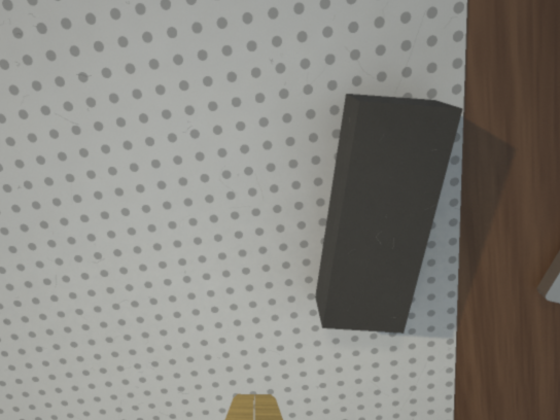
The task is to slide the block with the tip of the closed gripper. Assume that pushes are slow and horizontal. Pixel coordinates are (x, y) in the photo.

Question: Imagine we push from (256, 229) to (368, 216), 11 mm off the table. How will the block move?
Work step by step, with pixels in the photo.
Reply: In the photo, it goes mostly right.
The center of mass is at (376, 219). Projected to the push's height, it's at (373, 215).
The push's line passes through the center of mass.
Pushing right, through the center of mass, slides it with almost no turn.
Answer: It slides along with almost no turn.
